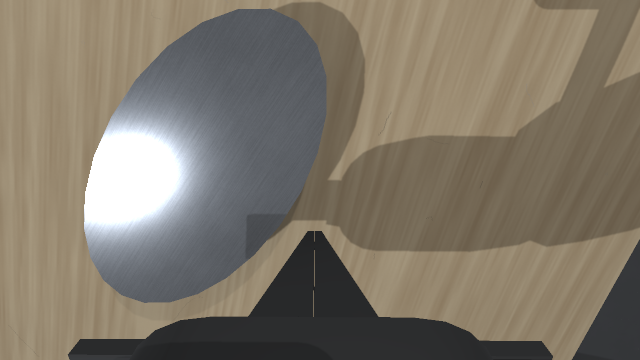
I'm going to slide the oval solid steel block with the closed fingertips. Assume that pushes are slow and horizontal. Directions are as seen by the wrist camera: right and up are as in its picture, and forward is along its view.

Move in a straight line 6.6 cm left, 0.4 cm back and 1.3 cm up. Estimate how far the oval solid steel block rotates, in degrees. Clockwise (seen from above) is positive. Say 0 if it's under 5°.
34
